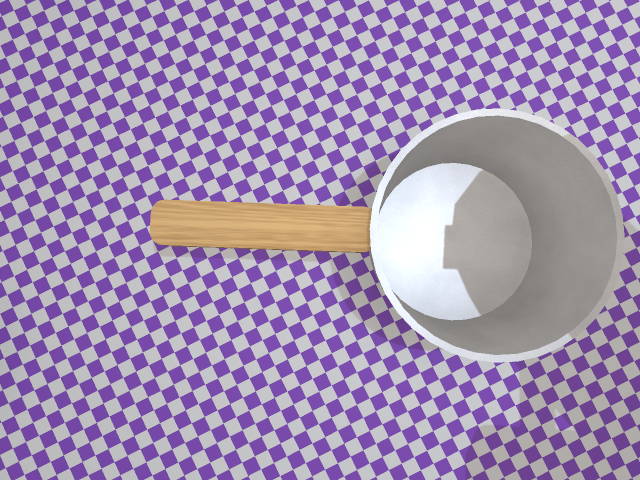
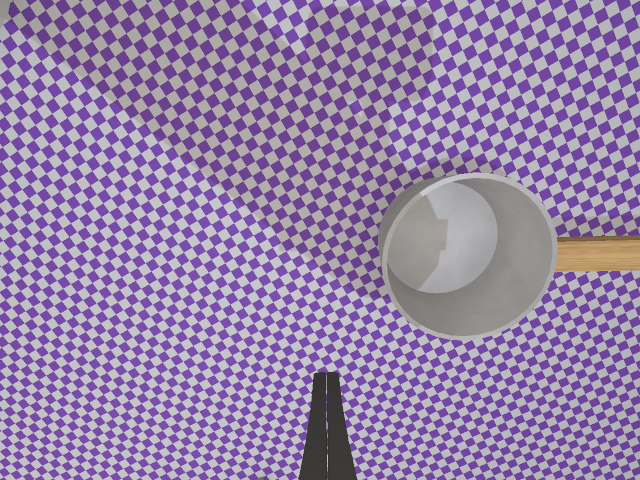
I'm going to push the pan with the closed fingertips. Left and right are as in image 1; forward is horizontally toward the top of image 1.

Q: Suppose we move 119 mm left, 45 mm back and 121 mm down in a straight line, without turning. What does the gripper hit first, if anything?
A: Nothing
